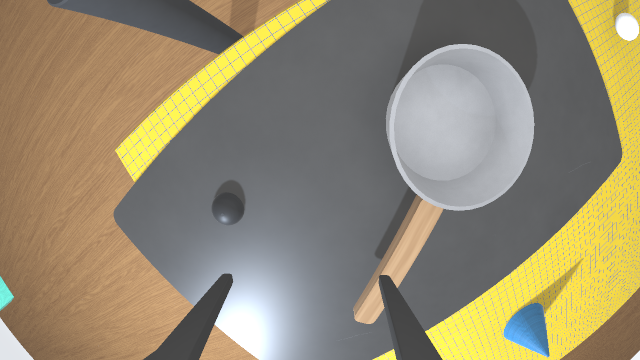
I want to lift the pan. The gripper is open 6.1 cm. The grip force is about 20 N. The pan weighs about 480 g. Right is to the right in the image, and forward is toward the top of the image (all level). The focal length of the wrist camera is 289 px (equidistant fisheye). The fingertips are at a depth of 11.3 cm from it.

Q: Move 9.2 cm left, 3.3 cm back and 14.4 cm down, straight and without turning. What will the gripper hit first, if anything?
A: Nothing

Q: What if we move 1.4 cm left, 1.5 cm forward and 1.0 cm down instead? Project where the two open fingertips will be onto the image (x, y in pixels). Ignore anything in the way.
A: [205, 234] and [345, 236]

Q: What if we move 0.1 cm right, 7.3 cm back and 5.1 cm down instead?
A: [269, 320] and [358, 320]

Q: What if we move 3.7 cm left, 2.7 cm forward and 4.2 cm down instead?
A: [188, 186] and [297, 185]

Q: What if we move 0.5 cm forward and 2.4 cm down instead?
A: [245, 240] and [371, 240]

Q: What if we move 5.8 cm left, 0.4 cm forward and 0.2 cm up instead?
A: [121, 258] and [237, 270]

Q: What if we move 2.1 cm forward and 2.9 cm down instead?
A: [244, 206] and [372, 205]

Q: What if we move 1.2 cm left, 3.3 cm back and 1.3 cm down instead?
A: [227, 311] and [344, 315]

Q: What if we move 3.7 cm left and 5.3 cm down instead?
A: [201, 223] and [299, 224]
